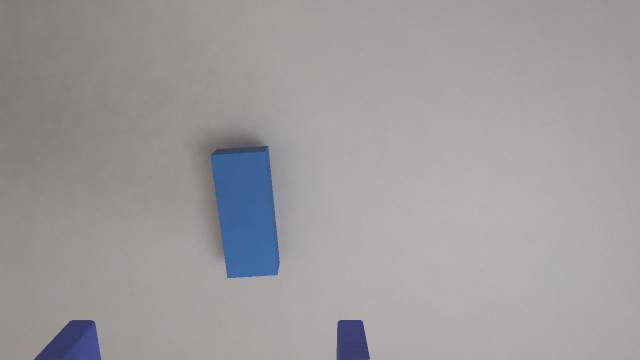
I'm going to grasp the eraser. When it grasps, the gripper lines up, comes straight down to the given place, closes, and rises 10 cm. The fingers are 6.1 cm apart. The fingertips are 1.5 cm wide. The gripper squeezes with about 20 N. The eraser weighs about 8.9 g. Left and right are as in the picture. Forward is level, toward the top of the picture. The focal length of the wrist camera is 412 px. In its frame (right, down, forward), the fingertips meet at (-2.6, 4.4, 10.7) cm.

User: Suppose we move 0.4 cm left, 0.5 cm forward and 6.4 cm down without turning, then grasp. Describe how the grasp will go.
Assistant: It's held firmly, and lifts cleanly.

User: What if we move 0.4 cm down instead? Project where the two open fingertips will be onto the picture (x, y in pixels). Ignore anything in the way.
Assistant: (107, 340) and (335, 340)

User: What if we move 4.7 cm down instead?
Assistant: (163, 264) and (329, 264)

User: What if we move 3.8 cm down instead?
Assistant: (155, 276) and (330, 276)

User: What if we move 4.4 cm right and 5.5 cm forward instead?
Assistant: (264, 137) and (535, 139)

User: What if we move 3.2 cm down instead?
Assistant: (148, 285) and (331, 285)

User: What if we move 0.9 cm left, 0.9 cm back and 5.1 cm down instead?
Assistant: (147, 279) and (306, 279)

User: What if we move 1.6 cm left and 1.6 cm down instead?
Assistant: (73, 313) and (280, 313)
